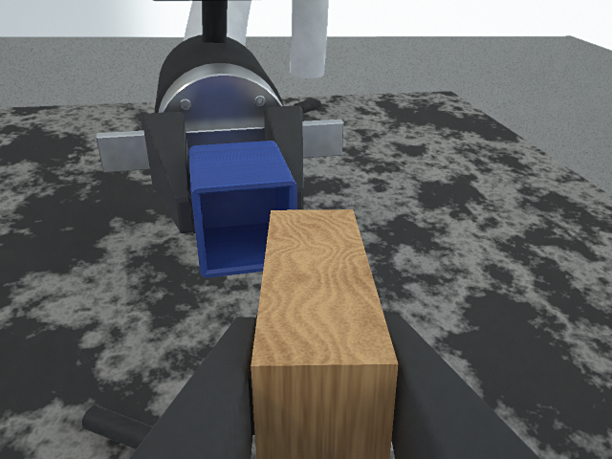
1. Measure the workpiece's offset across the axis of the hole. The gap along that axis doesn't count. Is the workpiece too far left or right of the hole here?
right
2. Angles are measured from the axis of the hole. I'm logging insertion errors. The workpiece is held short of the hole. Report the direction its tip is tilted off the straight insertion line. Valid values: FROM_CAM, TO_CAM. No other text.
FROM_CAM
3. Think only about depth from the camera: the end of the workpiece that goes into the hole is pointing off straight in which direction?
Away from the camera
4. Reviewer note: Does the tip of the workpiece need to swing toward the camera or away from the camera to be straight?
The tip needs to swing 9° toward the camera.
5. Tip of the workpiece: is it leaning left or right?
Right.
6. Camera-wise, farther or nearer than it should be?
Farther
